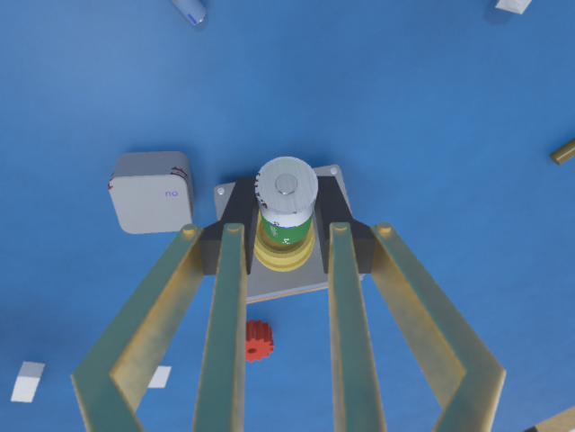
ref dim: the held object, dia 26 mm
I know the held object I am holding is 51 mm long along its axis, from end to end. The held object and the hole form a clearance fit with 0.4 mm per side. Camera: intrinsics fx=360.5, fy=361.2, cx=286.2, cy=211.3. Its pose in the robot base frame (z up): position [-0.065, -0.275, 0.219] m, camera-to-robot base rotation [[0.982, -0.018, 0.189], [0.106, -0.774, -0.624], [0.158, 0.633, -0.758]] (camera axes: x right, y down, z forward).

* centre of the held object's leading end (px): [286, 220]
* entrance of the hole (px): [282, 227]
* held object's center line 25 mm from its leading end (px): [286, 205]
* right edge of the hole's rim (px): [305, 226]
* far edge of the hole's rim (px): [281, 205]
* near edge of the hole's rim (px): [282, 250]
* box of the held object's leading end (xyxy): [262, 198, 310, 244]
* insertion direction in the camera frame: [0.01, 0.31, 0.95]
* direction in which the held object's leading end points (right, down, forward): [0.00, 0.32, 0.95]
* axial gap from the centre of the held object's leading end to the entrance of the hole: 13.2 mm
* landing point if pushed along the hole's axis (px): [287, 227]
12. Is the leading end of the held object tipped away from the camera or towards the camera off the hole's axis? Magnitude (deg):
0°
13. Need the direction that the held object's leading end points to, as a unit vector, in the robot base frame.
[0.18, -0.84, -0.52]
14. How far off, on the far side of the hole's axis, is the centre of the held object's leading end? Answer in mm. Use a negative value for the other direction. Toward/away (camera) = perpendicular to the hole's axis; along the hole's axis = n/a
0.1
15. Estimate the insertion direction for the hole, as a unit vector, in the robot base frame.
[0.18, -0.84, -0.52]
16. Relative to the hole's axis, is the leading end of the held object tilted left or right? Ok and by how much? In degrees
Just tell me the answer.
0°
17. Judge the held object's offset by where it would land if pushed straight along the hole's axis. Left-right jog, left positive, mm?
2.9 mm
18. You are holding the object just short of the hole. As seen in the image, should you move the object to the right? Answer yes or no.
No
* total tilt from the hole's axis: 0°
